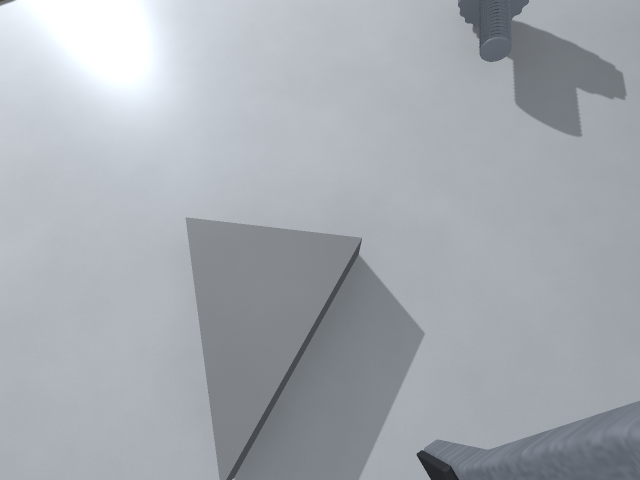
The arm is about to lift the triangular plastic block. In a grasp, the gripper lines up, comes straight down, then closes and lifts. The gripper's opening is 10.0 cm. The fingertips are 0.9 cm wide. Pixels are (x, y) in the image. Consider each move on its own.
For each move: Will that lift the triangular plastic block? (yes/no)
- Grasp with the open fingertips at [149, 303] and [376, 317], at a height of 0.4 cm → yes
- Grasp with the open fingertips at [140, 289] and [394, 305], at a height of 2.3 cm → no
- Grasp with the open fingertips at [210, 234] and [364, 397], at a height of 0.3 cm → no
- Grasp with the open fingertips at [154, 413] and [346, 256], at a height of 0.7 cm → no
